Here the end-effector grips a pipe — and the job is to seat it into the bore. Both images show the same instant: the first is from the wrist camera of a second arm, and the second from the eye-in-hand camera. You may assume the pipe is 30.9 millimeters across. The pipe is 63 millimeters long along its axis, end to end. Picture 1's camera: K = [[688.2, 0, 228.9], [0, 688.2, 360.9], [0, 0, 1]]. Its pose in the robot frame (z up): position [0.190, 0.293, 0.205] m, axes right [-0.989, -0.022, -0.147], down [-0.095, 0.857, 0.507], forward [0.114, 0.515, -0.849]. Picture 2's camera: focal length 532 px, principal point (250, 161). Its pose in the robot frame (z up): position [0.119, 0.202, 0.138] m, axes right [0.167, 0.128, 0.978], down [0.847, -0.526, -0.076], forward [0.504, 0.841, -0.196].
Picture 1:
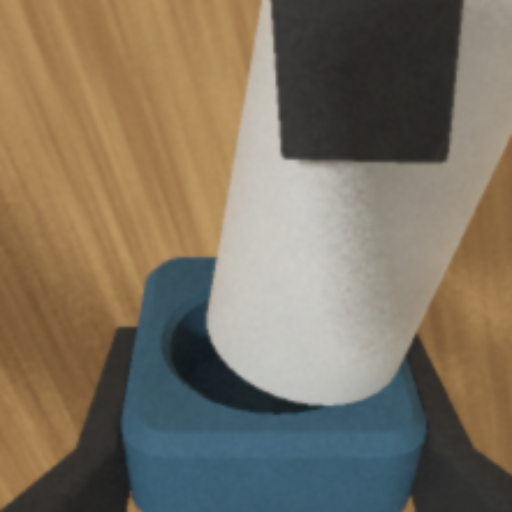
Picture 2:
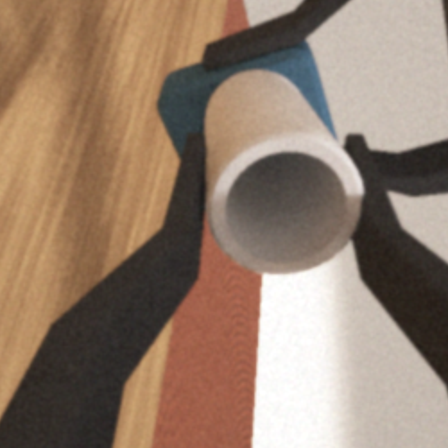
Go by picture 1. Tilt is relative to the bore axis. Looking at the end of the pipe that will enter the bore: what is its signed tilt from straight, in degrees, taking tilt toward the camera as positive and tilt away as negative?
-6°

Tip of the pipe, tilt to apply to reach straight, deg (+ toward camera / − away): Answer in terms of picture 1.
6°

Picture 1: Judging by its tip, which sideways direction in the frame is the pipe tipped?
Left

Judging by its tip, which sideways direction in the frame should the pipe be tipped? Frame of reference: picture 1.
Right

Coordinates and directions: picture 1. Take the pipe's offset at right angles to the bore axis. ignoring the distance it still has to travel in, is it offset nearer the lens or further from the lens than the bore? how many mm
nearer the lens, 1.1 mm

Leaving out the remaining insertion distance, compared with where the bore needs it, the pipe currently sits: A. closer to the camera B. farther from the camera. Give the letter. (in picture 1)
A
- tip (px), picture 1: (305, 328)
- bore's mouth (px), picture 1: (270, 337)
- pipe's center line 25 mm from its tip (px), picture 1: (349, 190)
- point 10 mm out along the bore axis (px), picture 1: (273, 285)
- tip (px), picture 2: (256, 120)
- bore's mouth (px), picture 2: (256, 132)
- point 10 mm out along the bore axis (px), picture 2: (257, 147)
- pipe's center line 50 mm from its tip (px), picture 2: (278, 184)
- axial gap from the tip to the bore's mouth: 3.0 mm
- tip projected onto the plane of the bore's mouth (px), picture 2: (256, 116)
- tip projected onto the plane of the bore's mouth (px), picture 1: (303, 343)

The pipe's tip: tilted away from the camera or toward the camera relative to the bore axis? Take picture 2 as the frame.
away

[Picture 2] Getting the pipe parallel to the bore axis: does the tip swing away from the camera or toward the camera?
toward

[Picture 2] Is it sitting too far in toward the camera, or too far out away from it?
Too far in toward the camera

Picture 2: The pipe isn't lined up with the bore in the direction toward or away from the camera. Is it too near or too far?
Too near
